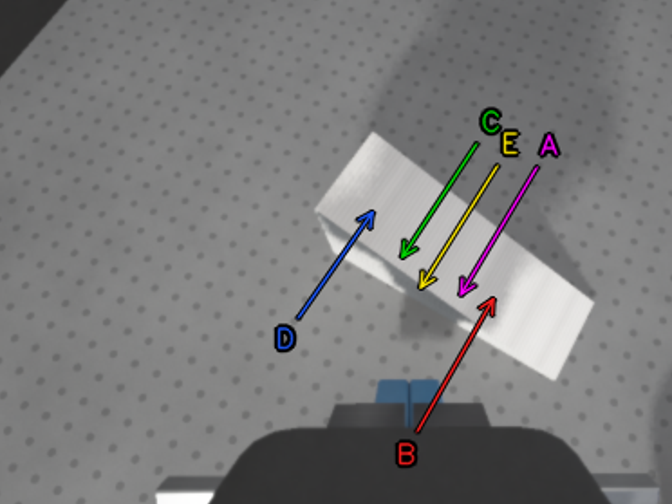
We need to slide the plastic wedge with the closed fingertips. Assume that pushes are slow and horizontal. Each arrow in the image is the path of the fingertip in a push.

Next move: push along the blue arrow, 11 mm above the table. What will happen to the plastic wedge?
It slides, and turns clockwise by about 25° (seen from above).
